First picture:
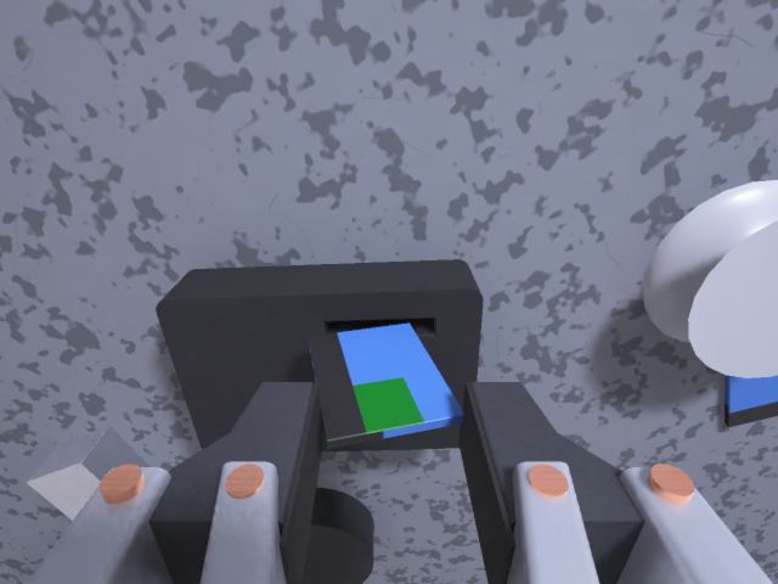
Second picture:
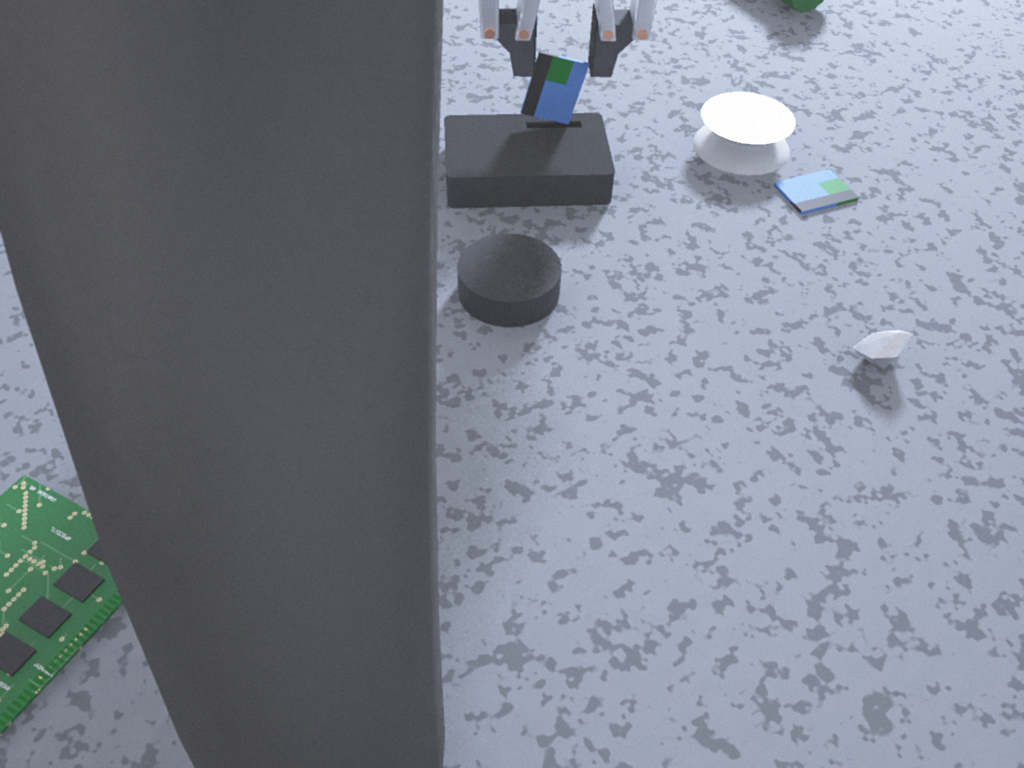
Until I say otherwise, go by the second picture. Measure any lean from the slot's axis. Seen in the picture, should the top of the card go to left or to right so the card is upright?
left
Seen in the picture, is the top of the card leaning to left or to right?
right
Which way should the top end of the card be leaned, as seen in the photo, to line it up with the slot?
Left
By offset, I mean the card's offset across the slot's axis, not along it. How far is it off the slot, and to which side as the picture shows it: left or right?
4.6 mm to the left
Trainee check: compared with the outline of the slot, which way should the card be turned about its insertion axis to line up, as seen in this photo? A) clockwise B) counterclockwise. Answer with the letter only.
B
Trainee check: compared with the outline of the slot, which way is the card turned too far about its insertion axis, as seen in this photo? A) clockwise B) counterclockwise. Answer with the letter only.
A
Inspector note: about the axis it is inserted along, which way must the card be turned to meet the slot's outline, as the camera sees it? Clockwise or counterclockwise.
counterclockwise
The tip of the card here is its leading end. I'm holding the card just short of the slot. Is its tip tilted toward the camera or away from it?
Toward the camera.
